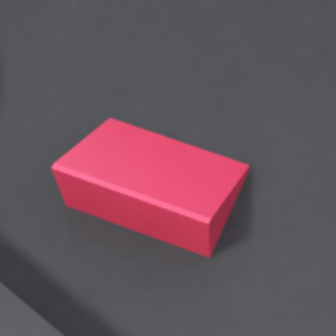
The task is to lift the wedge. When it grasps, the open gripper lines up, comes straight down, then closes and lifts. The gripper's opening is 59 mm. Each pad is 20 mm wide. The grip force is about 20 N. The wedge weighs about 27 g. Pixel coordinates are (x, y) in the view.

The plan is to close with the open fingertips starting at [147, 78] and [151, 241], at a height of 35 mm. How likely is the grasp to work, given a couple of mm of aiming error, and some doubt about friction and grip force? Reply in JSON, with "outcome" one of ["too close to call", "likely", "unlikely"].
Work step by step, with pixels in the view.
Way in: clear.
Between the pads: nothing. They close 10 mm short of it.
Answer: {"outcome": "unlikely"}
